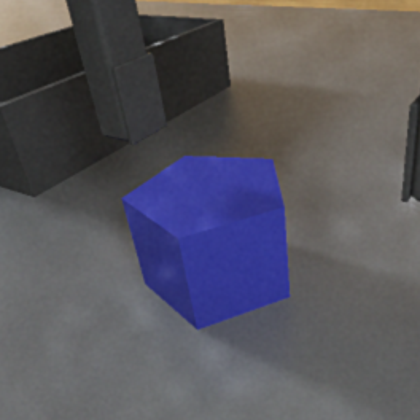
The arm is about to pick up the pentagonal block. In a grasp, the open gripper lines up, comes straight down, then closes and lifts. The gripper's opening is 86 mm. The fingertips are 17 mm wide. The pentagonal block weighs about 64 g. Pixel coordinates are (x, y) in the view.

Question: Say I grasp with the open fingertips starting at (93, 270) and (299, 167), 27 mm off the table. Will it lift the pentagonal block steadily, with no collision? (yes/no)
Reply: yes
